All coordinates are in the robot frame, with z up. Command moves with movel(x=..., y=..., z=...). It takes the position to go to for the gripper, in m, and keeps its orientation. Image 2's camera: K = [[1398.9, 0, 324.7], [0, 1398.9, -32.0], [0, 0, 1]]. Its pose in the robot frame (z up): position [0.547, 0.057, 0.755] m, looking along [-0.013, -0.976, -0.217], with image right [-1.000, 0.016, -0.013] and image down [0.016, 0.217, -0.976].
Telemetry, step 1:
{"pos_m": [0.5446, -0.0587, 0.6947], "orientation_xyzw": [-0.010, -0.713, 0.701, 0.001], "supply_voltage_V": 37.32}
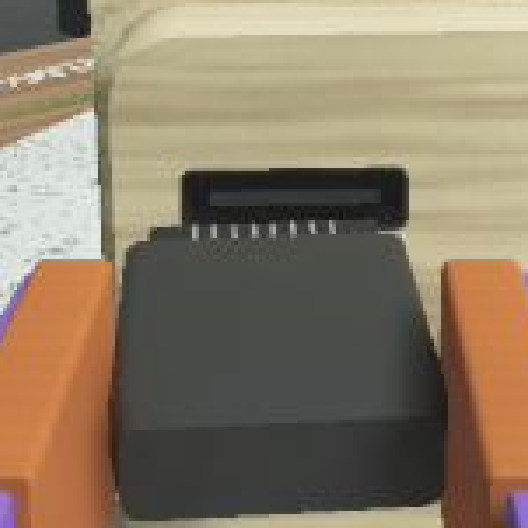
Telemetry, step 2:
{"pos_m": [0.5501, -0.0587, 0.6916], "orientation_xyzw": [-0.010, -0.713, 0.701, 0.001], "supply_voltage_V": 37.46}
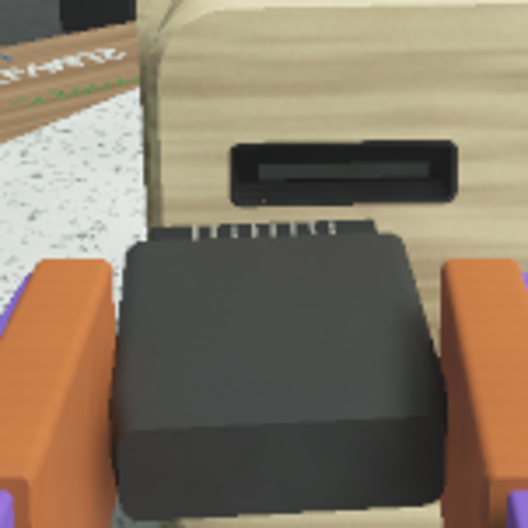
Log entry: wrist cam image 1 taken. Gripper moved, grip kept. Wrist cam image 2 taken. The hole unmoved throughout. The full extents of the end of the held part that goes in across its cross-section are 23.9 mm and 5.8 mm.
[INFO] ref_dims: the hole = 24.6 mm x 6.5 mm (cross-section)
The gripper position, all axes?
[0.5501, -0.0587, 0.6916]
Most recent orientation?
[-0.010, -0.713, 0.701, 0.001]
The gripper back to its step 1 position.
movel(x=0.5446, y=-0.0587, z=0.6947)
